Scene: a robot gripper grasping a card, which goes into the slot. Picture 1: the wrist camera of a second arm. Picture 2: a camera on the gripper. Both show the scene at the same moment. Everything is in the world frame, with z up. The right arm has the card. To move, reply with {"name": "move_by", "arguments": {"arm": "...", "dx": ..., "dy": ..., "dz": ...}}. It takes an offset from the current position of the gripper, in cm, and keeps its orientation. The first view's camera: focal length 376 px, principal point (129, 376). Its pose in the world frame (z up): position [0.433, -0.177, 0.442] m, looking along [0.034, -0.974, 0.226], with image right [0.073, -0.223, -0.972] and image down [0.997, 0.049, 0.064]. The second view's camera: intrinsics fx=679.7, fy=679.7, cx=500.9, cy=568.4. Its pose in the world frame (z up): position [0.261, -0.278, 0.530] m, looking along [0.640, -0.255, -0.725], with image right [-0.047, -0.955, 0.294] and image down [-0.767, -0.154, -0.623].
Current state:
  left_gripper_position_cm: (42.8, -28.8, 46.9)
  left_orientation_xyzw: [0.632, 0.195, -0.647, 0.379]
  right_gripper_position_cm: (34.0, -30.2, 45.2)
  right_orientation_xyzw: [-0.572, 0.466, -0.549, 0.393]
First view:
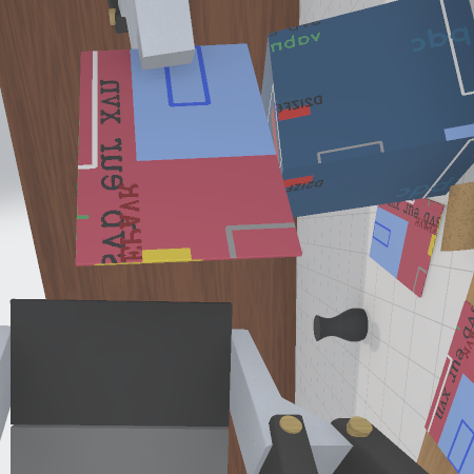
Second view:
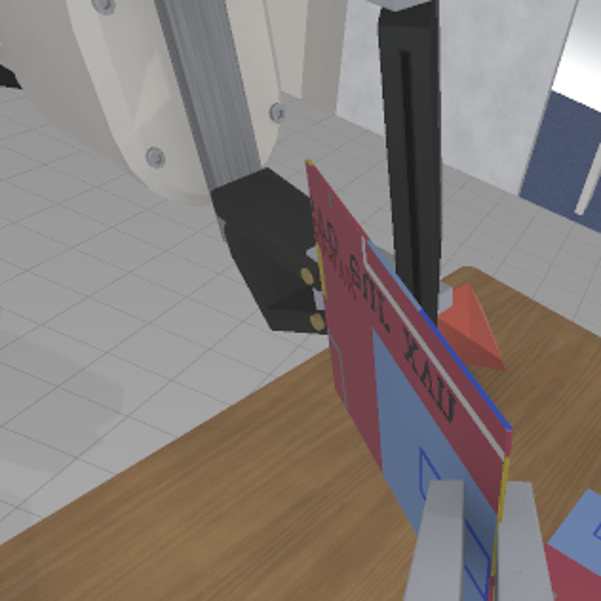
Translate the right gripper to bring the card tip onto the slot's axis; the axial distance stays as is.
{"name": "move_by", "arguments": {"arm": "right", "dx": -0.2, "dy": -1.6, "dz": 2.0}}
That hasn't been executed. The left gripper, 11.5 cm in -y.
{"name": "move_by", "arguments": {"arm": "left", "dx": 0.0, "dy": -11.5, "dz": 0.0}}
